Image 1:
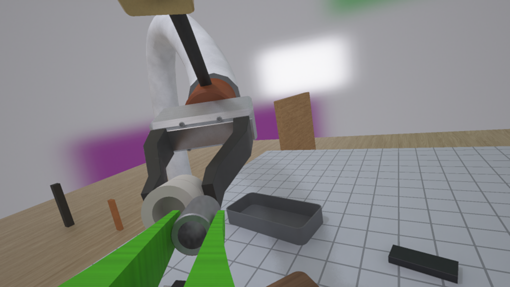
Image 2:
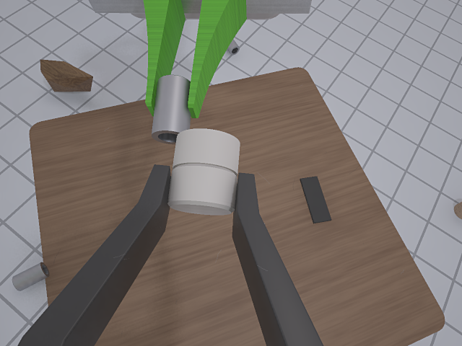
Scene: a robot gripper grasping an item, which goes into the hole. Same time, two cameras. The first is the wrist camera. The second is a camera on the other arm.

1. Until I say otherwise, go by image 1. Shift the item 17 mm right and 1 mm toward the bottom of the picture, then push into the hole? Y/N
No. That move goes the wrong way. Tilt the item's rear end 3° left, pivoting on its tip. Move the item 17 mm left and 1 mm toward the bottom of the picture. Then push it straight in.
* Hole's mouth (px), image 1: (169, 213)
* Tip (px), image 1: (203, 211)
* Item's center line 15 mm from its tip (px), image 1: (198, 223)
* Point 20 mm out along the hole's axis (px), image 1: (151, 230)
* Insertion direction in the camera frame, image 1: [0.00, -0.06, 1.00]
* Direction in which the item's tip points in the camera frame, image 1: [-0.05, -0.05, 1.00]
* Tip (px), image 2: (170, 137)
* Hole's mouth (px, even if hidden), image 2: (208, 141)
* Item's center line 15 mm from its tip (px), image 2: (173, 107)
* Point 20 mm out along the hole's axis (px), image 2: (213, 100)
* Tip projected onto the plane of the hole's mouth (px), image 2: (170, 139)
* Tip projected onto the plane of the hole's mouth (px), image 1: (204, 211)
